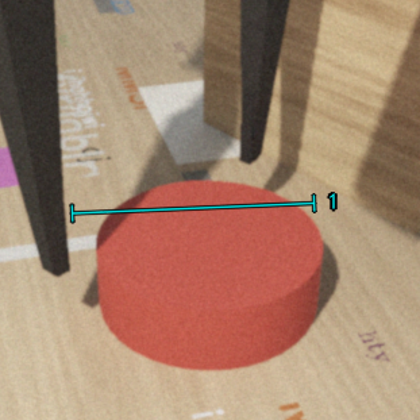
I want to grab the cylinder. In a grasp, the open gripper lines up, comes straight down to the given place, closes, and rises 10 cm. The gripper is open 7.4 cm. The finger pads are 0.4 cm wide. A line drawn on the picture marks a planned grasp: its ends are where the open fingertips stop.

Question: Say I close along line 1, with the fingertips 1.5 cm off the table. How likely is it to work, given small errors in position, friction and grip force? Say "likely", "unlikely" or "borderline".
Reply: unlikely
